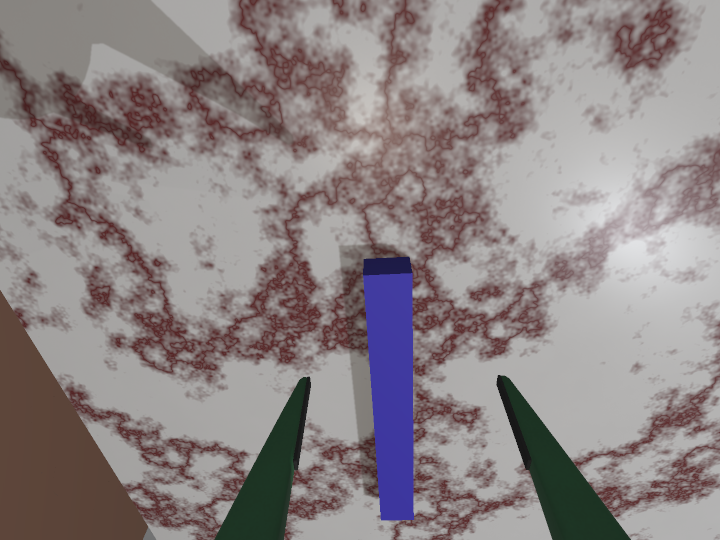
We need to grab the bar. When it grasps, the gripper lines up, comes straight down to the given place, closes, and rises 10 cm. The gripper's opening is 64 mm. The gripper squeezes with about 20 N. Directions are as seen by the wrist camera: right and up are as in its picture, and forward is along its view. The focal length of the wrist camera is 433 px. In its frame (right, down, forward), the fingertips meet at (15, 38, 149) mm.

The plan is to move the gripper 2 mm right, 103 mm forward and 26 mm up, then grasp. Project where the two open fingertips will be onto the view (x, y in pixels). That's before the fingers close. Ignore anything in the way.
(333, 290) and (443, 289)

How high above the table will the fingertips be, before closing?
7 mm

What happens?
It's held firmly, and lifts cleanly.

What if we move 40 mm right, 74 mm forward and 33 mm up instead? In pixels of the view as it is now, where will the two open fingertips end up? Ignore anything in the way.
(403, 281) and (528, 279)

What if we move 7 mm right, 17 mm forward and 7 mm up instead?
(333, 351) and (500, 350)

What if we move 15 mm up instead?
(310, 336) and (496, 334)

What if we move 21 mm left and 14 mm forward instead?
(259, 371) and (428, 369)

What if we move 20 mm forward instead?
(316, 367) and (480, 366)

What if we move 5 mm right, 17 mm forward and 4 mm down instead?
(329, 380) and (496, 379)

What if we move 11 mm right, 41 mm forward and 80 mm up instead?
(347, 176) and (493, 173)

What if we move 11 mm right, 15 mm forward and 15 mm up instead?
(343, 331) and (512, 329)
